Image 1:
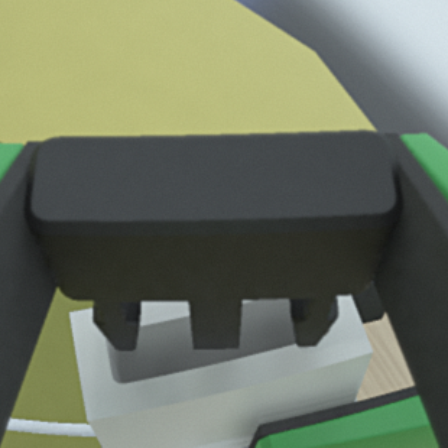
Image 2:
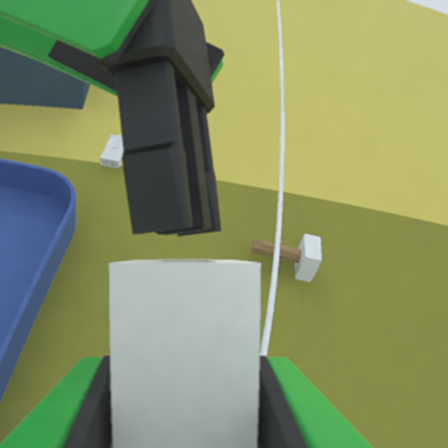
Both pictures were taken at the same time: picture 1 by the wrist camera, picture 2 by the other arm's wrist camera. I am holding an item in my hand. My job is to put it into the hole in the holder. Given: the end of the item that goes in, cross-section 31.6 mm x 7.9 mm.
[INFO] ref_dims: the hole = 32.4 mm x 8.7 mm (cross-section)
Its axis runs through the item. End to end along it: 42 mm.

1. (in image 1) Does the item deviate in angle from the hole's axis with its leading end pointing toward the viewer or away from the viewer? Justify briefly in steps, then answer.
Leading end at (215, 324)
30 mm back along its center line: (214, 233)
If it were straight, that would be at (207, 206)
The difference has a component of 26.8 px toward the viewer
At about 7.71 px/mm, that's 26.8 / 7.71 = 3.5 mm
Its tail end leans asin(3.5 / 30) = 7° that way, so its leading end points away from the viewer
Answer: away

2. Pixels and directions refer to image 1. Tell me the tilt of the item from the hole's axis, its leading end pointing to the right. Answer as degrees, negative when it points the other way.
-1

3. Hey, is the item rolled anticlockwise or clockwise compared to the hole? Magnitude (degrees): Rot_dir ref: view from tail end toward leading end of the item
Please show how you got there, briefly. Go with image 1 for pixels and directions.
Across its leading end, its midline runs from (114, 324) to (316, 320)
Matched to the hole, that would run from (116, 345) to (312, 300)
So it's rolled about 13° clockwise
Answer: clockwise, 13°
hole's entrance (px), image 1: (218, 335)
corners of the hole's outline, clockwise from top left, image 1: (104, 333), (315, 284), (333, 333), (114, 385)
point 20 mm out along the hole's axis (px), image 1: (213, 269)
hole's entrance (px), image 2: (184, 260)
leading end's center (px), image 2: (183, 232)
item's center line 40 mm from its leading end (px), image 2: (156, 2)
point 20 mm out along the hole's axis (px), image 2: (184, 135)
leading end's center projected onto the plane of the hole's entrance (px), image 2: (183, 260)
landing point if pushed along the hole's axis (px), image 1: (216, 337)

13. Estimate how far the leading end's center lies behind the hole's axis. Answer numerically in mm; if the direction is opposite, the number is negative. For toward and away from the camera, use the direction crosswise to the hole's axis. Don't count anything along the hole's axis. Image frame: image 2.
0.3
